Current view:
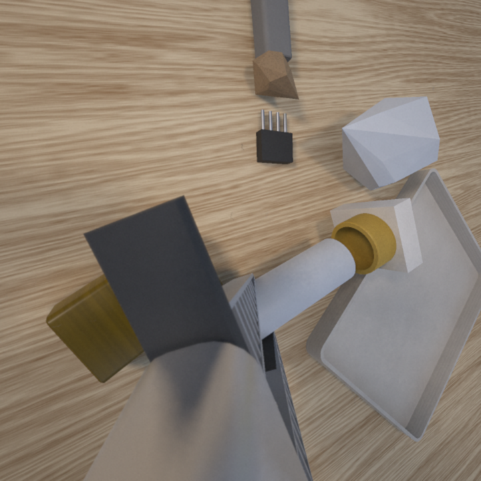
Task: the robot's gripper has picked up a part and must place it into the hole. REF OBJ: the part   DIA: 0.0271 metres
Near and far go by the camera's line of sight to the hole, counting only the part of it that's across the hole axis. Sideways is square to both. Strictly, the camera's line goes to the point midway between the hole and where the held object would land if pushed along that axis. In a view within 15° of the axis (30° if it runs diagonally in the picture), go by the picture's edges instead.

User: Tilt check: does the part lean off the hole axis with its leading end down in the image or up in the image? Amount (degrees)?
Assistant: up, 2.0°

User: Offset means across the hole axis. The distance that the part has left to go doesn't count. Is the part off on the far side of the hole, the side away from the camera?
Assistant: Yes

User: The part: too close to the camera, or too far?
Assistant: Too far

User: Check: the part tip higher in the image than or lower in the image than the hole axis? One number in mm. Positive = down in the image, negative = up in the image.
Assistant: 0.4

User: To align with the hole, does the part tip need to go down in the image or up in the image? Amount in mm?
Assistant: up, 0.4 mm
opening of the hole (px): (352, 248)
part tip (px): (336, 259)
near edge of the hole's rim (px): (368, 239)
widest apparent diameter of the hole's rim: 49 px
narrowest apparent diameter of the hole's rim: 33 px
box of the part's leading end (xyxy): [319, 238, 355, 279]
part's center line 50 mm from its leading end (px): (270, 300)
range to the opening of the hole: 17.2 cm
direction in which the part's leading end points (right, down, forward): [0.83, -0.41, 0.38]

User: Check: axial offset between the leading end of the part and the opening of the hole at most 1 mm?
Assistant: no
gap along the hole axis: 7.7 mm
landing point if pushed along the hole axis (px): (345, 254)
